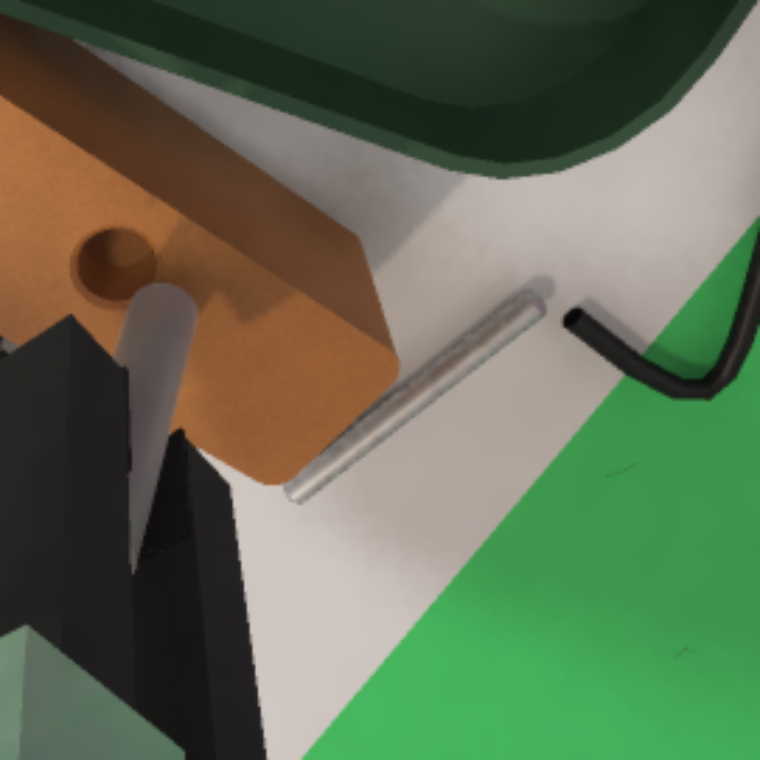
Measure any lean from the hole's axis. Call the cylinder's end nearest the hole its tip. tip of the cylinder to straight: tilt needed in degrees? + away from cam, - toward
+3°
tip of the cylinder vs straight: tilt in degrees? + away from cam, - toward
-3°
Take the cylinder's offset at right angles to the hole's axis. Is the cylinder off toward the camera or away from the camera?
away from the camera
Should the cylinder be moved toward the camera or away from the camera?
toward the camera
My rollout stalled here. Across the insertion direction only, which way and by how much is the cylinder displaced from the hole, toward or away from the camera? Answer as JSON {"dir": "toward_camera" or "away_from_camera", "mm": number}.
{"dir": "away_from_camera", "mm": 6.1}
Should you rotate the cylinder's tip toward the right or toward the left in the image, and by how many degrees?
Toward the left, 10°
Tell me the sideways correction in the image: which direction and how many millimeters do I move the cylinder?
Left, 7.4 mm
